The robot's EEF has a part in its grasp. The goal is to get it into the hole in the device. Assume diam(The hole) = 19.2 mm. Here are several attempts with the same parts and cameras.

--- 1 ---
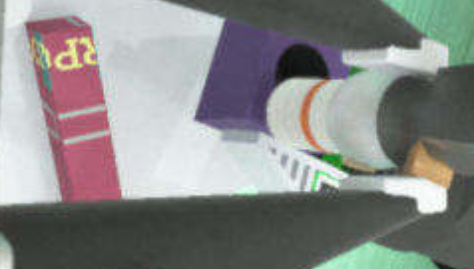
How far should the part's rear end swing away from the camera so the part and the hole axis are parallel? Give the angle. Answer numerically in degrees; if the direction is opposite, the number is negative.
1.8

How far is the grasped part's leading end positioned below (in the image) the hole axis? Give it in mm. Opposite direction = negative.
9.7

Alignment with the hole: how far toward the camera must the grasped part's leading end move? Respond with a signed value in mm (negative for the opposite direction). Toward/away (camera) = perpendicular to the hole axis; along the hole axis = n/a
-10.6

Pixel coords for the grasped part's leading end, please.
(294, 113)

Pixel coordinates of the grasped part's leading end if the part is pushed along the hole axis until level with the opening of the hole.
(276, 114)

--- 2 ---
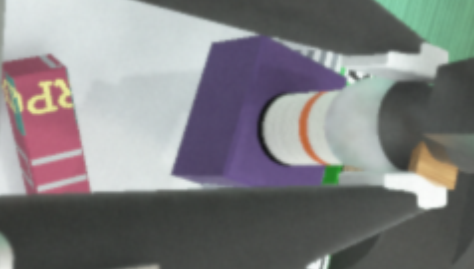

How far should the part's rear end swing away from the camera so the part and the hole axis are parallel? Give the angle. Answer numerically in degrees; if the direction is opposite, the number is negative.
0.0

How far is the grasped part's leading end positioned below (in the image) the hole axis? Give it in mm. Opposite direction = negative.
0.0

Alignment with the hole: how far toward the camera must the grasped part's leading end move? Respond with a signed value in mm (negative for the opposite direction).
0.0

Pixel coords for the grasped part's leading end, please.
(291, 129)

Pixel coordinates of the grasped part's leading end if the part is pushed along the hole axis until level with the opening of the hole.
(287, 129)

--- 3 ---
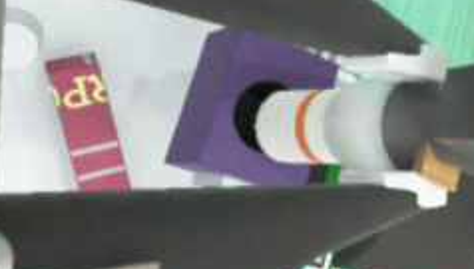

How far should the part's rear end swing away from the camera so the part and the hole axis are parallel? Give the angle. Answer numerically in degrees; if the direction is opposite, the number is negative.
-15.1

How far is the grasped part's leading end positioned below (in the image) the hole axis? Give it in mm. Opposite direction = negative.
2.8

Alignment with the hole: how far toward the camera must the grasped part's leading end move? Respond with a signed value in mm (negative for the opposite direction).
1.7

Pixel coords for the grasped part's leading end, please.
(283, 126)

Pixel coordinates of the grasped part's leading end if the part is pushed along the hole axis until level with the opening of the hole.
(275, 127)

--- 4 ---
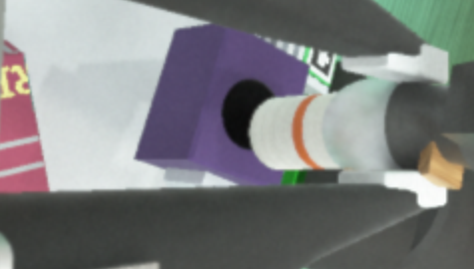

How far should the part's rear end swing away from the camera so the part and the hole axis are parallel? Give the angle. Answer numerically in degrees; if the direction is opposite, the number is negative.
-3.9

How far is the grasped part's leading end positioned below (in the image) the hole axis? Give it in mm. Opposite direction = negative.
5.3

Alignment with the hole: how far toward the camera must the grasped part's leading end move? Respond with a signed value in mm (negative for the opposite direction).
-2.9

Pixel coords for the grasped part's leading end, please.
(276, 133)

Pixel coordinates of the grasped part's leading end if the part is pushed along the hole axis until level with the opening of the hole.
(243, 134)

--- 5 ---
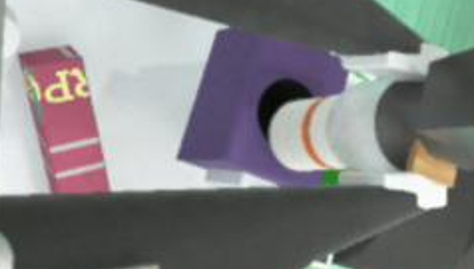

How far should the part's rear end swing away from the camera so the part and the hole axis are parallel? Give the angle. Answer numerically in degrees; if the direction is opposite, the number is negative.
-0.2

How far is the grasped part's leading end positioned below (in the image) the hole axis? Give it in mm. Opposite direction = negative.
6.0

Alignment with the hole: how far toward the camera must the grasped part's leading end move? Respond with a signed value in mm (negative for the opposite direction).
0.9

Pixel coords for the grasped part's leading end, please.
(297, 135)

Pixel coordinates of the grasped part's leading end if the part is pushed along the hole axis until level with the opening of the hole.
(292, 136)

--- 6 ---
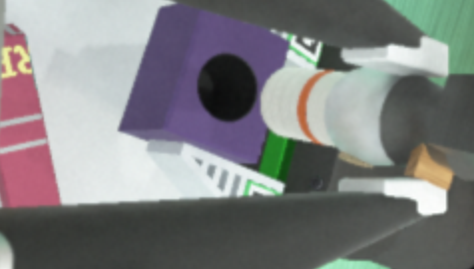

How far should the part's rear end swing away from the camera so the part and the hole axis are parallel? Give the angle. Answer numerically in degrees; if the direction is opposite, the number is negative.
-1.3

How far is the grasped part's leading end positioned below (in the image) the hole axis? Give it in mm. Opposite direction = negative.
5.0

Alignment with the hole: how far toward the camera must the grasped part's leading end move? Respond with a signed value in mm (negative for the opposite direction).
1.8

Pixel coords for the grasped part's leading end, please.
(287, 101)

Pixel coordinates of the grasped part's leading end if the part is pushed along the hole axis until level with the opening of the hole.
(236, 104)

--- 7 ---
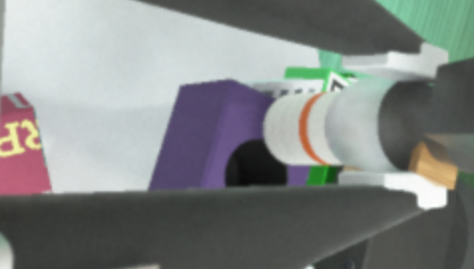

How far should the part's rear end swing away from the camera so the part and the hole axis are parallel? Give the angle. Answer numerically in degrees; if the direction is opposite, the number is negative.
0.0

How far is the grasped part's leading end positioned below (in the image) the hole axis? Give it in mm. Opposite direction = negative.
-12.2

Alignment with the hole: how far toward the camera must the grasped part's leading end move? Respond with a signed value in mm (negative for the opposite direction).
9.2

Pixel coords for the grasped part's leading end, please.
(291, 129)

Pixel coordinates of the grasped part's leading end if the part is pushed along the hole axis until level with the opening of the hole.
(286, 129)

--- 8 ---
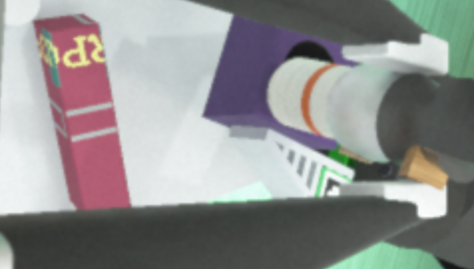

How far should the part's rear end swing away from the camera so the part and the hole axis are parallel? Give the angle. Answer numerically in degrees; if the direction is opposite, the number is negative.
2.6

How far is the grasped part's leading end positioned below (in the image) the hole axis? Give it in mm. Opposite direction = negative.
4.5

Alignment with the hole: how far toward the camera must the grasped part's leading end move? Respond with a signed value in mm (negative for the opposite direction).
-13.1

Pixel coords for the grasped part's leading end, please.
(295, 92)

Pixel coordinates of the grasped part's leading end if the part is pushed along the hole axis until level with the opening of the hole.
(275, 93)
